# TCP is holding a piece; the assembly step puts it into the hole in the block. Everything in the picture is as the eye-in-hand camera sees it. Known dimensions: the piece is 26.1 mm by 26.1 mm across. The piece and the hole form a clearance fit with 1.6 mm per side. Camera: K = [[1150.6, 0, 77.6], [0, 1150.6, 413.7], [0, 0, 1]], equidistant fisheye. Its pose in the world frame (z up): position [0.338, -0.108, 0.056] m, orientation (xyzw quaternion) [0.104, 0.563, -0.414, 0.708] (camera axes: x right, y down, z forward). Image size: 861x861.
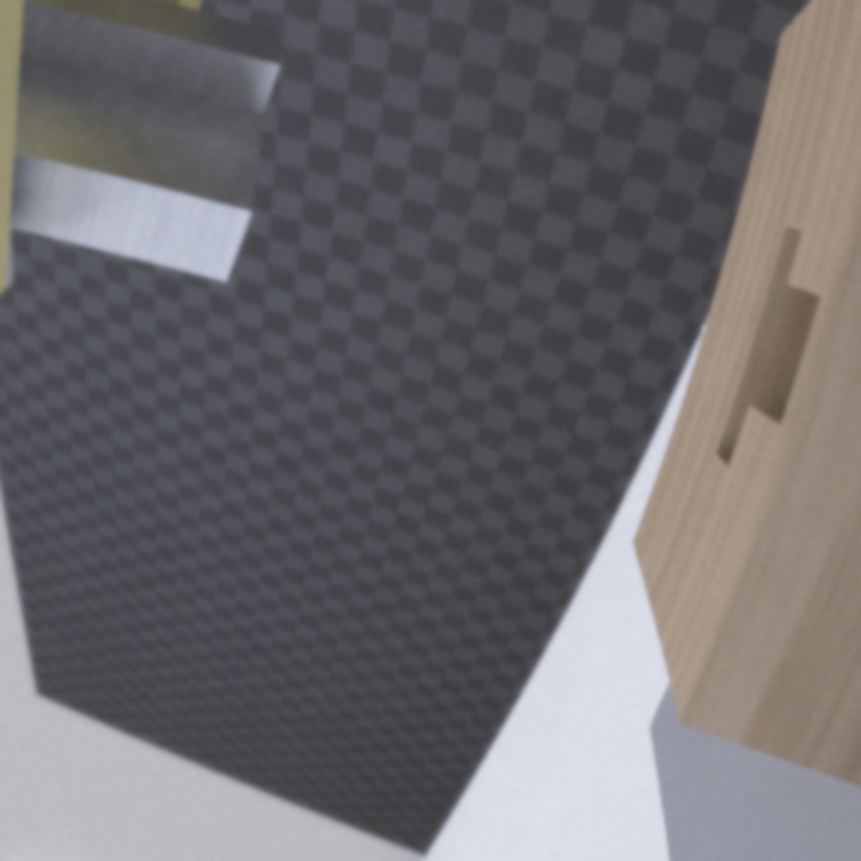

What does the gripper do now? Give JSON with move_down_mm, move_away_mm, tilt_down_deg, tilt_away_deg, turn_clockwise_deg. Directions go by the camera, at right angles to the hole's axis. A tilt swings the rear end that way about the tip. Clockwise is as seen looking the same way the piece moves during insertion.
{"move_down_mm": 0.2, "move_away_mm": -4.1, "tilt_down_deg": 0, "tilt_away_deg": 22, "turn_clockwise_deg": -39}
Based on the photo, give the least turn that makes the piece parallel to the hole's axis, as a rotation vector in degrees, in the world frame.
[18, 12, 0]
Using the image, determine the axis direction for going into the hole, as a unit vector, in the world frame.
[0.00, 0.00, -1.00]
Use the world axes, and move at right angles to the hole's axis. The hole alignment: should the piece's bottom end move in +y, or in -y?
+y
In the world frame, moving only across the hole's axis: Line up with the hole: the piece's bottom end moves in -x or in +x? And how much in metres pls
0.0021 m -x
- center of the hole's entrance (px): (775, 346)
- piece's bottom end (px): (247, 175)
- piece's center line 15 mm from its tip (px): (127, 144)
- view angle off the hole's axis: 78°
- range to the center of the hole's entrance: 13.3 cm
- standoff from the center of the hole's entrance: 0.0648 m
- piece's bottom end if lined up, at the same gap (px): (238, 175)
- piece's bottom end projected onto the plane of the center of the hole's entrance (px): (769, 342)
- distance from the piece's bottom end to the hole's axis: 0.0041 m
